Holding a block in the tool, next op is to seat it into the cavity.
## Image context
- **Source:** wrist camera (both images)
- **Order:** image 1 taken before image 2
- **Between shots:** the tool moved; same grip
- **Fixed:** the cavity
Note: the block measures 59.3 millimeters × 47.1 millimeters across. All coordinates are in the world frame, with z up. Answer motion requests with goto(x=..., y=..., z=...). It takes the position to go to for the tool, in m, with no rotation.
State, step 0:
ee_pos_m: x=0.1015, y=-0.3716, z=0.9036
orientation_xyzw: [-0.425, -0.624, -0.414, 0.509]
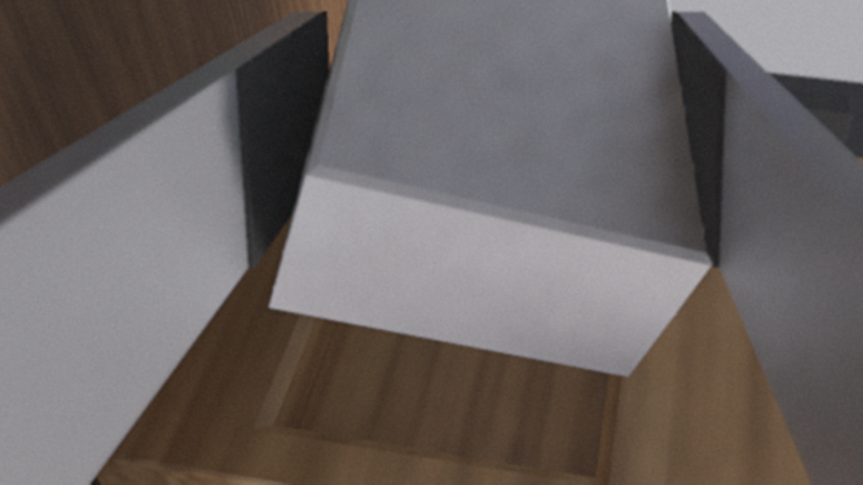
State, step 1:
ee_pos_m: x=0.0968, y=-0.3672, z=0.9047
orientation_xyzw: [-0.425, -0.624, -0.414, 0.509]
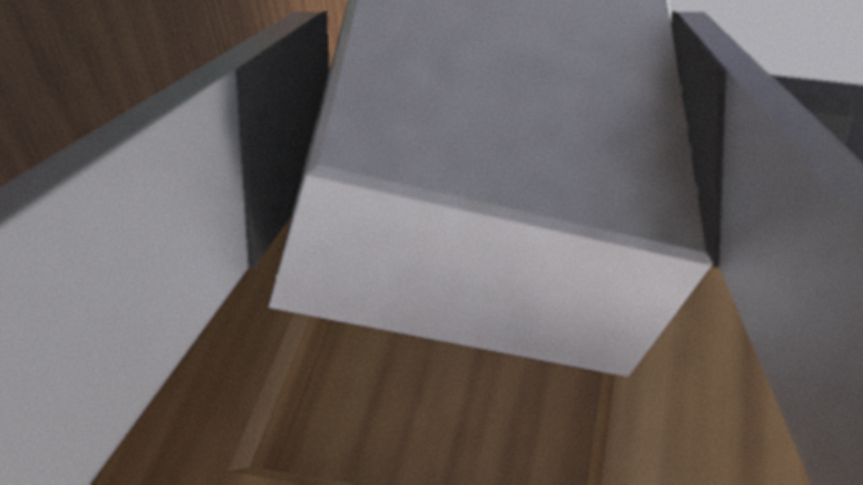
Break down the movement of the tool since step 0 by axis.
x=-0.0047, y=0.0044, z=0.0011
